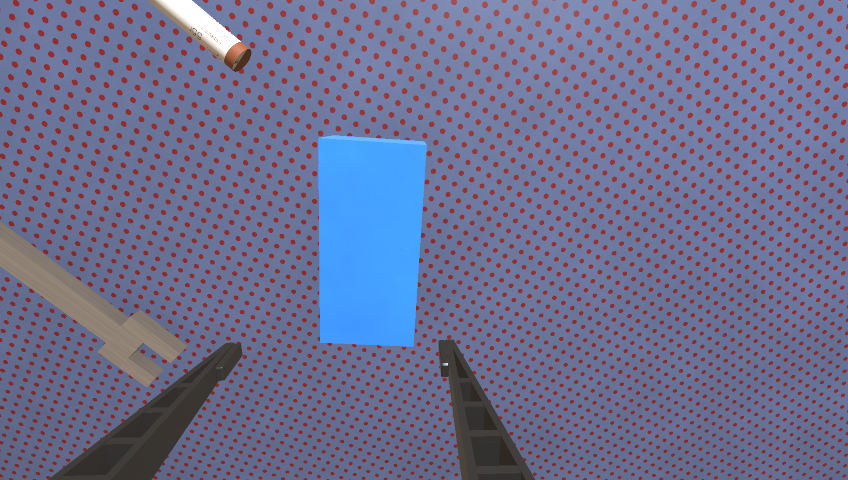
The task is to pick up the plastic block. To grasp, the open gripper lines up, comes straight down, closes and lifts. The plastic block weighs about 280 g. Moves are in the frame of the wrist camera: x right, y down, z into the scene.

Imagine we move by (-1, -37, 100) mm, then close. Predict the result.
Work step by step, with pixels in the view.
Open fingertips: (315, 243) and (431, 242)
Their height above the table: 32 mm
Way in: clear.
The fingers overlap it by 11 mm from their tips.
Width at the pads: 58 mm
Once gripped, the pads press on it head-on.
Weight: about 280 g
Center of mass: (373, 240), 2 mm horizontally from the middle of where it's gripped
The pads can hold that.
Answer: It's held firmly, and lifts cleanly.
